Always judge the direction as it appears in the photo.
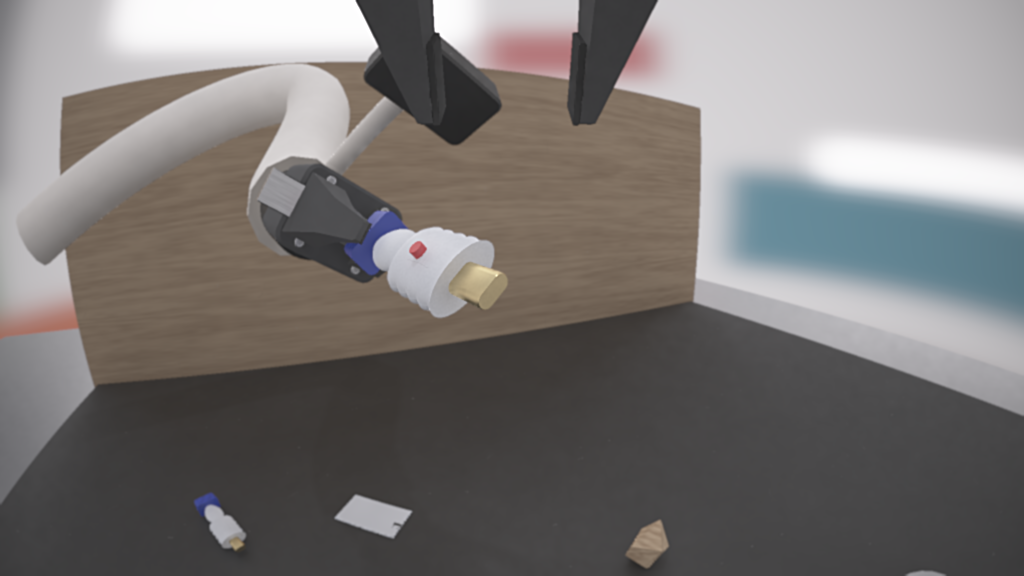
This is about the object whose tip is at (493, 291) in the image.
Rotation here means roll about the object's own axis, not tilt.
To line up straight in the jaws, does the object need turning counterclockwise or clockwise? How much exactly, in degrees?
16° counterclockwise
